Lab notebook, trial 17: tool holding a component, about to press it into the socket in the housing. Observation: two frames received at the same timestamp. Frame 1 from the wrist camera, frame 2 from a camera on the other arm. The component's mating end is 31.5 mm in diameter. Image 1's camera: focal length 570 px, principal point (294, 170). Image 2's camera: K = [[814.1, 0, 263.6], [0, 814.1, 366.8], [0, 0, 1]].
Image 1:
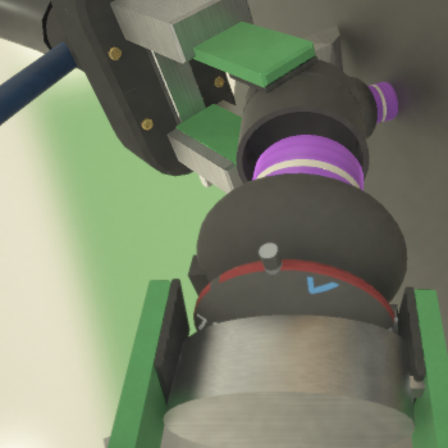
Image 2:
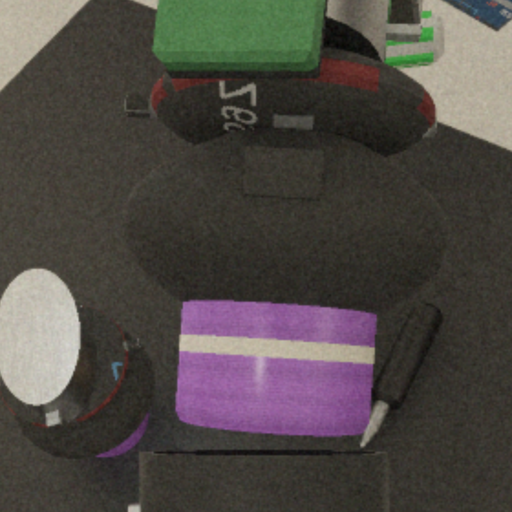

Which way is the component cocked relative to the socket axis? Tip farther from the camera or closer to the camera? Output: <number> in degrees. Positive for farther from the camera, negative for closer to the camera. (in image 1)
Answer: -5

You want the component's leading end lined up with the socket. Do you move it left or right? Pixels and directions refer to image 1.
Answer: left

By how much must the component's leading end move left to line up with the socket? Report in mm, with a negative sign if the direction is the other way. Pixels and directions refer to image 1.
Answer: 1.8

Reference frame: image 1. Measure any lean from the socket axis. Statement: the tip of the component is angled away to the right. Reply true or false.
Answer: true

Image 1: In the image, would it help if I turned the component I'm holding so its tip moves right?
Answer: No

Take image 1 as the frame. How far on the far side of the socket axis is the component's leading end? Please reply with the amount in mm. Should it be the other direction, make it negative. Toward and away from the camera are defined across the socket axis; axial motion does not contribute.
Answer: 0.9

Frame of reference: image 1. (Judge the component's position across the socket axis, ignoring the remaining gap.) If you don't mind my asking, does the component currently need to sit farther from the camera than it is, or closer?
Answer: closer
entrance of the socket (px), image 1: (302, 163)
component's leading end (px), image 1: (309, 175)
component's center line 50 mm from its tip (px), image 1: (294, 325)
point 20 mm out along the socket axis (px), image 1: (302, 208)
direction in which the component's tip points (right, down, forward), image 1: [0.08, -0.67, 0.74]
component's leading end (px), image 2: (271, 424)
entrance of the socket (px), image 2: (264, 452)
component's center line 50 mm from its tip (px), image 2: (292, 118)
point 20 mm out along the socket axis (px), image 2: (264, 328)
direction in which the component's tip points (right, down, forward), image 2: [-0.07, 1.00, 0.01]
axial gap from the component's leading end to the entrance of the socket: 4.4 mm
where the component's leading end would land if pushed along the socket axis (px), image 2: (271, 451)
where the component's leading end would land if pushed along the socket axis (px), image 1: (308, 166)

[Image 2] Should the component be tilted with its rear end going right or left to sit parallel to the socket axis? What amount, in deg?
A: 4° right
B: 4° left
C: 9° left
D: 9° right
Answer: B

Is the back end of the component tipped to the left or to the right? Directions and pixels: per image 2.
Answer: right
